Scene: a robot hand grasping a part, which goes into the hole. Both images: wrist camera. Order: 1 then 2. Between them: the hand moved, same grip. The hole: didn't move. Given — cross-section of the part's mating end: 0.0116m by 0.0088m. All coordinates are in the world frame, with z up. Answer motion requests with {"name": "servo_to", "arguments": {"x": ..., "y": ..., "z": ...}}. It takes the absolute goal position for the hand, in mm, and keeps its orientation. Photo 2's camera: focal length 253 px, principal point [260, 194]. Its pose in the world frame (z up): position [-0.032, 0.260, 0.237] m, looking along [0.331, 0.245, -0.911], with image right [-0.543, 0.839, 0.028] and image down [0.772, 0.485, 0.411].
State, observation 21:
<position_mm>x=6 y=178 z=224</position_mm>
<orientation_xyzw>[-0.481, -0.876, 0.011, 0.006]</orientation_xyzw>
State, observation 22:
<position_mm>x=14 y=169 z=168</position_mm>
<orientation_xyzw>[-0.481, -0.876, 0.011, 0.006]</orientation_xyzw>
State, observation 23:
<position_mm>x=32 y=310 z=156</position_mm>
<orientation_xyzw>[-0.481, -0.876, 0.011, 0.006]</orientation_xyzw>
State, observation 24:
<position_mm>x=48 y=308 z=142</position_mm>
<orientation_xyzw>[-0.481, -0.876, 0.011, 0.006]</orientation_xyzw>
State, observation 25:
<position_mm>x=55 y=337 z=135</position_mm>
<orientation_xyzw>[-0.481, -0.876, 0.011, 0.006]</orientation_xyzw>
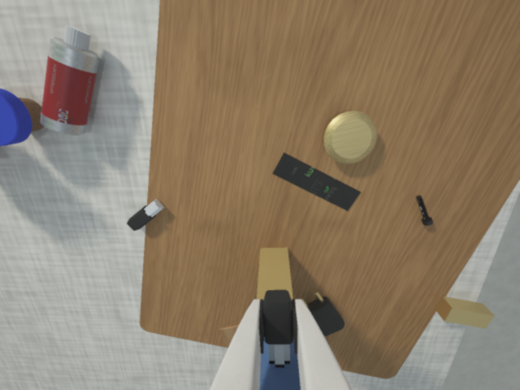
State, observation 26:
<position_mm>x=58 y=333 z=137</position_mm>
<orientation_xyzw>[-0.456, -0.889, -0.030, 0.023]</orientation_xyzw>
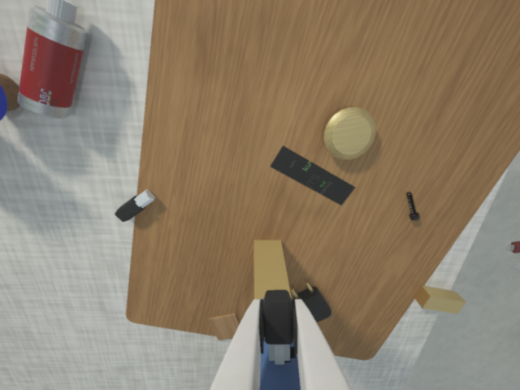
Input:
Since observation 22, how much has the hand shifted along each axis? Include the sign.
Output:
x=44 y=164 z=-31
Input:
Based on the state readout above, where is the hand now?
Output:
x=58 y=333 z=137
